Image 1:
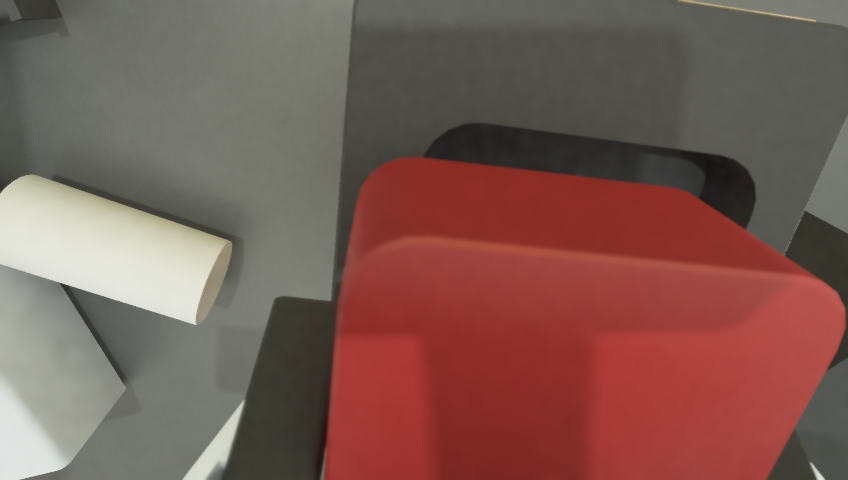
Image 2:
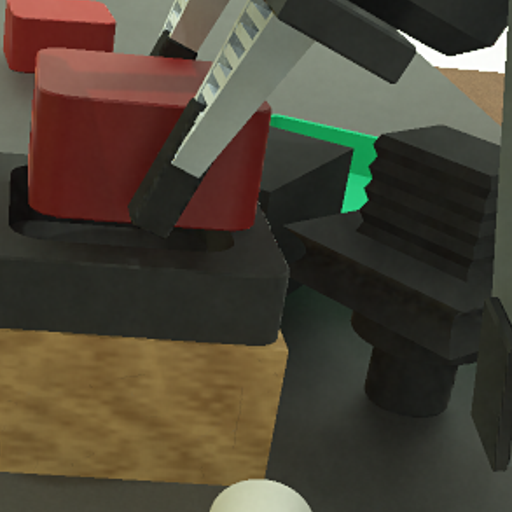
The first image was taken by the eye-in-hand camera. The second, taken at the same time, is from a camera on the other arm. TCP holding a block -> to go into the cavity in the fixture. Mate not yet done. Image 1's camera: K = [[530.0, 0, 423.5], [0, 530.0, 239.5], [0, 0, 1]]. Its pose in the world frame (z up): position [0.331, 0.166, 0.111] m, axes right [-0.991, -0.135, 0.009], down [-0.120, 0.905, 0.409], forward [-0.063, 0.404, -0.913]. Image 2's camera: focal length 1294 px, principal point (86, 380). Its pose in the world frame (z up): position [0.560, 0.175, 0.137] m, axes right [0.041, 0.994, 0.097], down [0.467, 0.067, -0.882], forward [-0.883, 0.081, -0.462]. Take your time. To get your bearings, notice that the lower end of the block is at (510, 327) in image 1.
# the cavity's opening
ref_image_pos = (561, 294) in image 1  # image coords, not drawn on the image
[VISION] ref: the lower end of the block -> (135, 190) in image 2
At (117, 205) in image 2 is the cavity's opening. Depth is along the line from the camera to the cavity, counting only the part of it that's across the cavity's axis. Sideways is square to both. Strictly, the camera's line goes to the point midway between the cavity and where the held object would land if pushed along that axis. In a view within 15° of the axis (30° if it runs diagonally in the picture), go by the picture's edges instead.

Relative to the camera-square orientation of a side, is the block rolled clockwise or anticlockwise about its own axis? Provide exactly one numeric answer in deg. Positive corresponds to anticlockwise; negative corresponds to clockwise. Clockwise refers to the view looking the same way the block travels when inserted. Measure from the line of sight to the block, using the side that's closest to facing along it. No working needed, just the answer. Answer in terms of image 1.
-28
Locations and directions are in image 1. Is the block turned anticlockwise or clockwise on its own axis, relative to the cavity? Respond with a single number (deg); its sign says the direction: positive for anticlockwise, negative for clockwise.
0
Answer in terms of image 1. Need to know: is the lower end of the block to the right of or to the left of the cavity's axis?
Left
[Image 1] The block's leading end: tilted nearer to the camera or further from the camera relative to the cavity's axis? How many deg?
Nearer, 1 degree
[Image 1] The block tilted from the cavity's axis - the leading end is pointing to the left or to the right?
Left
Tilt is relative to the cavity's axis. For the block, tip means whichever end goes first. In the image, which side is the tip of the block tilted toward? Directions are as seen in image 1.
Left
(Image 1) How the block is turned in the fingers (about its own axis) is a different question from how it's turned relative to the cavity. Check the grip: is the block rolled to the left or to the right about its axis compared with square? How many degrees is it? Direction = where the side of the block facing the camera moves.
0 degrees
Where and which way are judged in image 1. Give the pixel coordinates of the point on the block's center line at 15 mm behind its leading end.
(538, 407)
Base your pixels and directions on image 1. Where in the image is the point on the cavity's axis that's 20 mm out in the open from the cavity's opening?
(606, 387)
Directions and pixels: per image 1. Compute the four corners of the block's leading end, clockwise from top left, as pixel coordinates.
(365, 153), (716, 195), (617, 455), (339, 436)
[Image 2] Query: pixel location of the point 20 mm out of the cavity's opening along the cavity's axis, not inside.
(128, 111)
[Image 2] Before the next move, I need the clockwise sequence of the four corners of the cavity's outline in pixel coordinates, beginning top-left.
(10, 162), (210, 178), (239, 254), (8, 237)
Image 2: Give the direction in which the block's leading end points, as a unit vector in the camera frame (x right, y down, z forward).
[-0.10, 0.90, 0.43]
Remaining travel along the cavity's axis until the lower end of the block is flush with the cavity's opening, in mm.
6 mm
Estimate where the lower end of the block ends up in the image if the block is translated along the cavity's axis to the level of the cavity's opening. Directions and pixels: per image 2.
(131, 219)
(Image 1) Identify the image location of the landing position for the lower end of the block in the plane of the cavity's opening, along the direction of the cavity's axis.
(503, 302)
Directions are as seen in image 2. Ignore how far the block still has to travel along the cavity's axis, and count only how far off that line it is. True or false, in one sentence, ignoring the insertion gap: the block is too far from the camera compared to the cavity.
False, it is not too far from the camera.
